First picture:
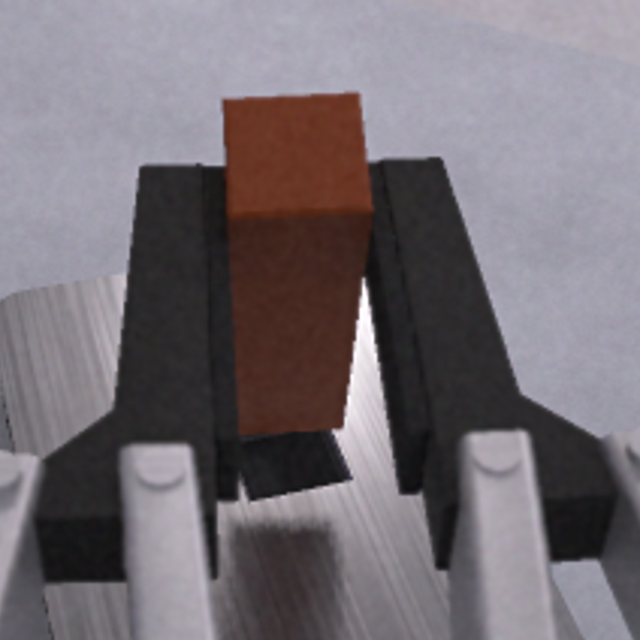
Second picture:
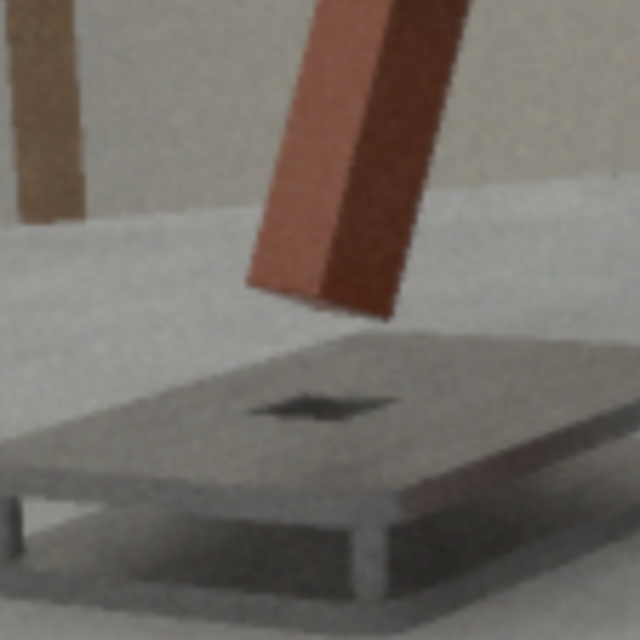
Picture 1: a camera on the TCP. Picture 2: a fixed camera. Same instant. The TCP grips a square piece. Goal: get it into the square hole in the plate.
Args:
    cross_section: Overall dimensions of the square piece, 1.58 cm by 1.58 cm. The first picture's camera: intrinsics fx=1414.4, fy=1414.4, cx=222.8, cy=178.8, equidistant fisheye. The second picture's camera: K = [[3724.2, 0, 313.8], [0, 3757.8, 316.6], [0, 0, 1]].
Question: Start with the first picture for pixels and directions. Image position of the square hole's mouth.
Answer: (286, 452)

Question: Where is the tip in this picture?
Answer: (287, 385)

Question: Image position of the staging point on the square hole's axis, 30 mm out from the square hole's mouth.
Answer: (289, 315)

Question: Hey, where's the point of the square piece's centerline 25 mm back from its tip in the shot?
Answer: (290, 316)

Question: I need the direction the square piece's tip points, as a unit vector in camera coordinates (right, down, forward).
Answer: [0.03, 0.51, 0.86]

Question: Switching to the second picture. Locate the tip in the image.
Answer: (317, 304)

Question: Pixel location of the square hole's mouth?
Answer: (323, 406)

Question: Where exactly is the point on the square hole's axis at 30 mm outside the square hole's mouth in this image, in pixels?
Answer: (312, 205)

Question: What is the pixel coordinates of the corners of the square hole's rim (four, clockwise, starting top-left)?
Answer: (248, 413), (309, 393), (398, 399), (338, 420)

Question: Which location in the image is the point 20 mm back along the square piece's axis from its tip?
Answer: (350, 173)

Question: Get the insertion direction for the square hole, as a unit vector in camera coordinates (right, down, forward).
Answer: [0.05, 0.99, 0.16]

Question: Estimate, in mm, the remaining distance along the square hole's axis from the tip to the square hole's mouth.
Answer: 15.3 mm

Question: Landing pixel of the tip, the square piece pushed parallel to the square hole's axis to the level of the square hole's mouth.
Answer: (323, 406)

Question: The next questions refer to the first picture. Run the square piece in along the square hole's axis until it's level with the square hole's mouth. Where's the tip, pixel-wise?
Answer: (285, 451)

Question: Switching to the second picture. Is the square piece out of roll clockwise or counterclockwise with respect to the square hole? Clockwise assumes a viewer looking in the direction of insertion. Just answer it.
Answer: clockwise

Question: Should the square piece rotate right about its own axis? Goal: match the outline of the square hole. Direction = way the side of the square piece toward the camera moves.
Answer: yes

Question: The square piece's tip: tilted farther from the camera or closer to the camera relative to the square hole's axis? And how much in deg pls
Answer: 14° closer

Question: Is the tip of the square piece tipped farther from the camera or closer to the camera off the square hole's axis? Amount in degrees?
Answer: 14° closer

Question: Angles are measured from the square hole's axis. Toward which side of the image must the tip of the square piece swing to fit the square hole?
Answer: Right

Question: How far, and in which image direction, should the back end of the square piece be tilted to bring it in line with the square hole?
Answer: 17° to the left
